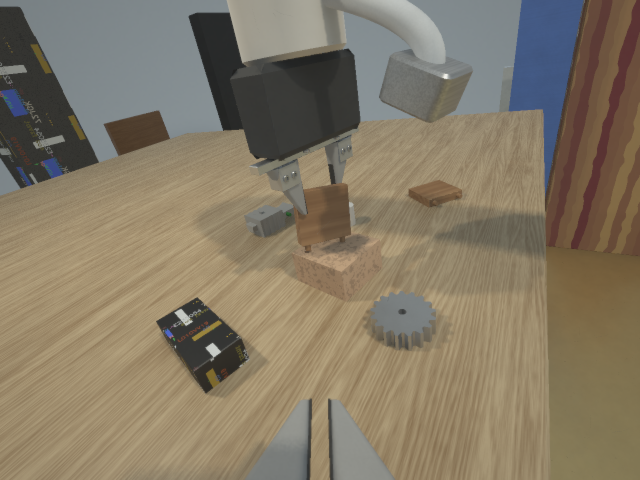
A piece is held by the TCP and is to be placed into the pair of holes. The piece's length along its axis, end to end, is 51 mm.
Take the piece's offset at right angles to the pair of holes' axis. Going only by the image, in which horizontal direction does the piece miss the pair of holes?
Rightward

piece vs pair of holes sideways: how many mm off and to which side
4.1 mm, right

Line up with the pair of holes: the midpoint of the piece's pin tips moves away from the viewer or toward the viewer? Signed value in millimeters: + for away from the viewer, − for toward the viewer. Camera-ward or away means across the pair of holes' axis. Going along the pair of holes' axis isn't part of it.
12.4

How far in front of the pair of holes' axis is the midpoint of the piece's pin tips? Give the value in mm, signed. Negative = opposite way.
12.4

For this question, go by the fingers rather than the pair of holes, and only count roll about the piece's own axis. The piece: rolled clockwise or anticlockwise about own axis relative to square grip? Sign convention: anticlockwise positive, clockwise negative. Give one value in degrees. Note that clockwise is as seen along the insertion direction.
-23

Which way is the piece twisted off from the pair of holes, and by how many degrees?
Clockwise, 24°

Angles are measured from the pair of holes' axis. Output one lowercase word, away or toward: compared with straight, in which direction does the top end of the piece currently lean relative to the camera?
away
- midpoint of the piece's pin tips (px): x=325, y=245
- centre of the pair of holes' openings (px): x=320, y=242
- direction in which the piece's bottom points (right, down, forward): [0.10, 0.94, 0.34]
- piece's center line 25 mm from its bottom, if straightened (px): x=321, y=220
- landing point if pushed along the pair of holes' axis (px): x=326, y=248
